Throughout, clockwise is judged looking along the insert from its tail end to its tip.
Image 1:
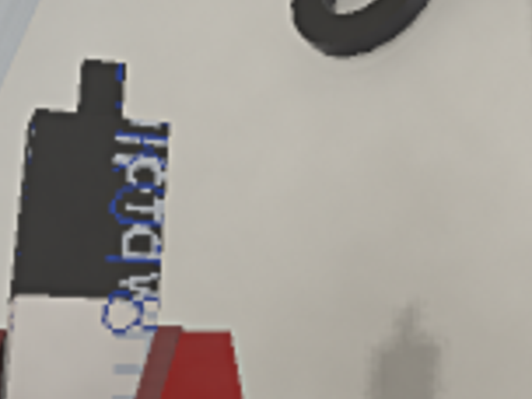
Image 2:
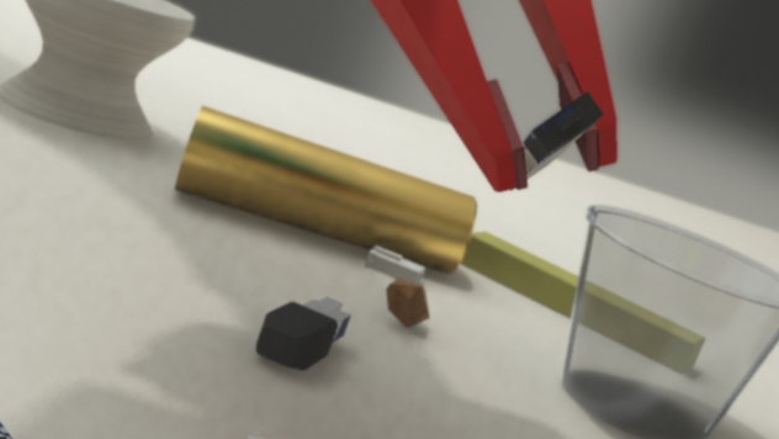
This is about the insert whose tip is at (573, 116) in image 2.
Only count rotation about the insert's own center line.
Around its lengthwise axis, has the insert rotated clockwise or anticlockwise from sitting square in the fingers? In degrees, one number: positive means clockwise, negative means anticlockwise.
21
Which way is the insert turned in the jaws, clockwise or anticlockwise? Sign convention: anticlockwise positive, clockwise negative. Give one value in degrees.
-21
